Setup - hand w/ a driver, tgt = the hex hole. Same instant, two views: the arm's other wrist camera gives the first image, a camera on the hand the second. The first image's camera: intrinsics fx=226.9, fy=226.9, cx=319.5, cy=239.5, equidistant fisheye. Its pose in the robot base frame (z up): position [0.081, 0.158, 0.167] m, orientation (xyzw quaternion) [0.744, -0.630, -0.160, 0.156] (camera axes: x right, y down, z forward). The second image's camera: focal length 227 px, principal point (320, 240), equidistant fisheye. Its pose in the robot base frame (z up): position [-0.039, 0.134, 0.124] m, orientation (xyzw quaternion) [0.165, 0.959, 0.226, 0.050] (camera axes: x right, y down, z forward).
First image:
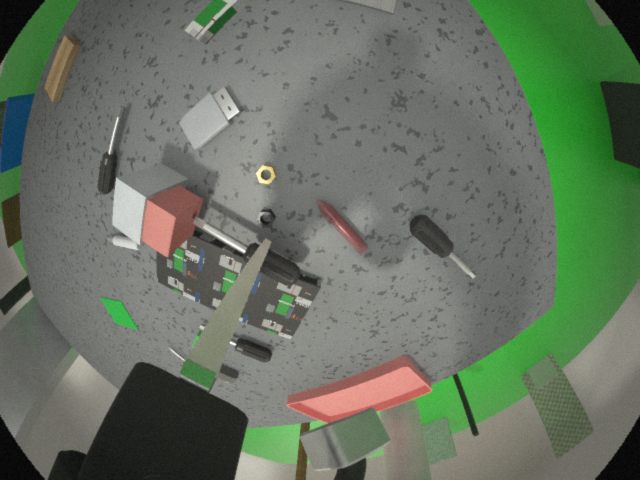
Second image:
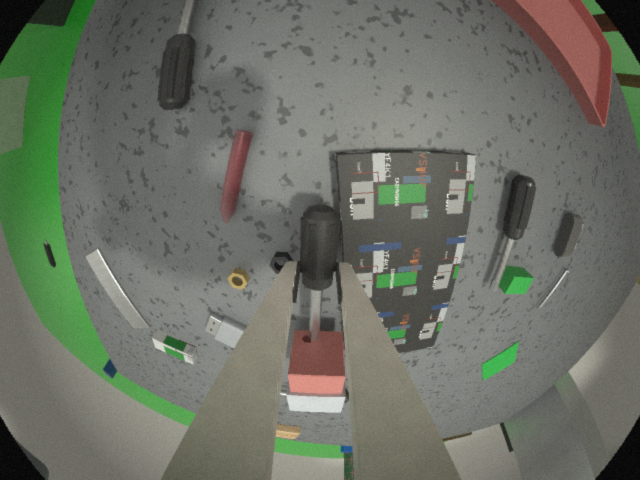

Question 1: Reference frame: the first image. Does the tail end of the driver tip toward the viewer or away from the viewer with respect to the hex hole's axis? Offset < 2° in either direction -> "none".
none

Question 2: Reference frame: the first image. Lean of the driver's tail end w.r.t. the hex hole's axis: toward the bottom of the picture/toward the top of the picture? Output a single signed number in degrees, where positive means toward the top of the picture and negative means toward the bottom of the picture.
-1

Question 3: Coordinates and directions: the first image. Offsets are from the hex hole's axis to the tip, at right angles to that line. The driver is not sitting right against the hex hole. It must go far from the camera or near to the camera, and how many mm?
Near to the camera, by 3 mm.

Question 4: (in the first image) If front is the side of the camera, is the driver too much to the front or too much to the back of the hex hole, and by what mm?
Too much to the back, 3 mm.
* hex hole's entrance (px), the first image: (195, 214)
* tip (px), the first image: (195, 219)
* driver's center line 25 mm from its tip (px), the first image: (220, 235)
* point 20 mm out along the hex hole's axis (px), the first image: (215, 226)
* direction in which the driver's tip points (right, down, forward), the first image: [-0.85, -0.49, -0.20]
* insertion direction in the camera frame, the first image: [-0.86, -0.47, -0.19]
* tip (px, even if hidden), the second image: (313, 337)
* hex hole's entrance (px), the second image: (307, 338)
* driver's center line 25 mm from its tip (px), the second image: (315, 313)
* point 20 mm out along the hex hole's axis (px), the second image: (307, 320)
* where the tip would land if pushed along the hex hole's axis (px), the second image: (313, 339)
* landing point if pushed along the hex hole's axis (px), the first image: (193, 219)
